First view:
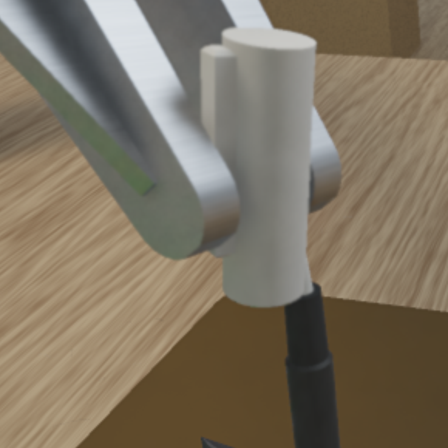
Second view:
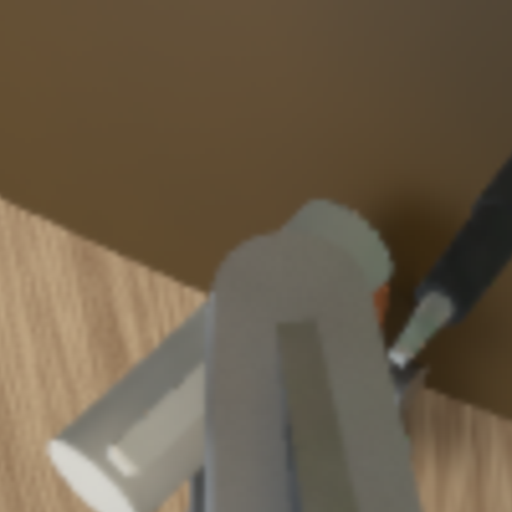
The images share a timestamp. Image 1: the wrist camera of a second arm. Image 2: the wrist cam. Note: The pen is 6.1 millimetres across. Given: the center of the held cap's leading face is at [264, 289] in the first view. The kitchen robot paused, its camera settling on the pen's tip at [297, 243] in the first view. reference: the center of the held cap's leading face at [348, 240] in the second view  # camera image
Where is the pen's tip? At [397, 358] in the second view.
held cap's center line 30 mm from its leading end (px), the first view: [269, 49]
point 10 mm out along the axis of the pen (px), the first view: [291, 178]
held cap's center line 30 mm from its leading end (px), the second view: [103, 475]
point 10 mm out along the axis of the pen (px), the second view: [336, 432]
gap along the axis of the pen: 0.002 m
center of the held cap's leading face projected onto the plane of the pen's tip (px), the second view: [359, 227]
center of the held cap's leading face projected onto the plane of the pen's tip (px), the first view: [265, 301]
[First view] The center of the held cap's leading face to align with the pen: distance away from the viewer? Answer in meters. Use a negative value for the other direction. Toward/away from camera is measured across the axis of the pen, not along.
0.016
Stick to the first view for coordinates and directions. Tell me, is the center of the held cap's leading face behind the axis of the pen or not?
no
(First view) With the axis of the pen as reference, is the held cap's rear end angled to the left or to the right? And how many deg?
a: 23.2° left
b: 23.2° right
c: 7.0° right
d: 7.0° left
c
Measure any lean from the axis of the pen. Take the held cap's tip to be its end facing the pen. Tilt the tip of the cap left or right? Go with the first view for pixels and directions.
Right
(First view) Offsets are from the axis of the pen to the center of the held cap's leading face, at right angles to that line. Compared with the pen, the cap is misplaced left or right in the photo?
Left
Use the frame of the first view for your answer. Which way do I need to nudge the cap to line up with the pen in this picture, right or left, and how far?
Right, 5 mm
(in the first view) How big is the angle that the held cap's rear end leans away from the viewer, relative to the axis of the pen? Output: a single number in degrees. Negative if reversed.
0.7
